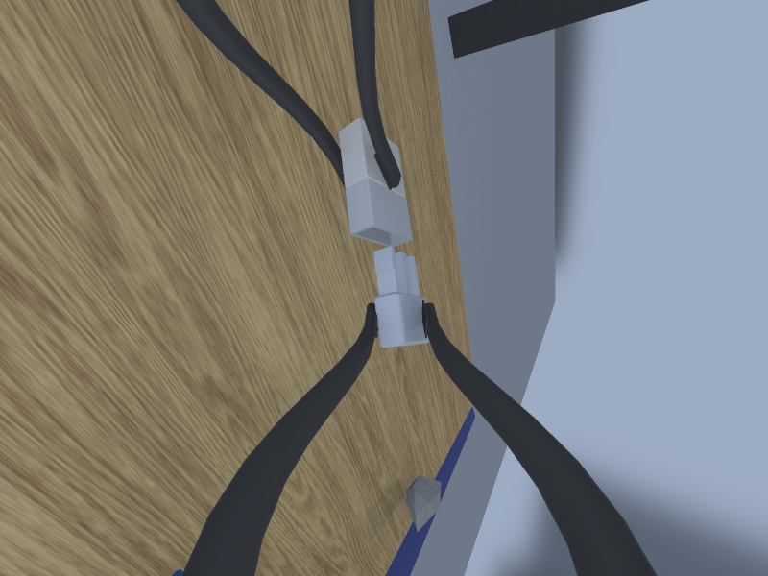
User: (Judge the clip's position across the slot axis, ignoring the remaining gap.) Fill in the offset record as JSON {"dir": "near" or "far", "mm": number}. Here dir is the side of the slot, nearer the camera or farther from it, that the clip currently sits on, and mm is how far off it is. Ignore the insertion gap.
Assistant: {"dir": "far", "mm": 4.2}

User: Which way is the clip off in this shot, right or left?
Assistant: It's off to the right.

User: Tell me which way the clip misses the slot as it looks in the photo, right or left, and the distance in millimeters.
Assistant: Right, 3.6 millimeters

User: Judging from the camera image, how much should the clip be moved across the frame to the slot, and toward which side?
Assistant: 3.6 mm toward the left
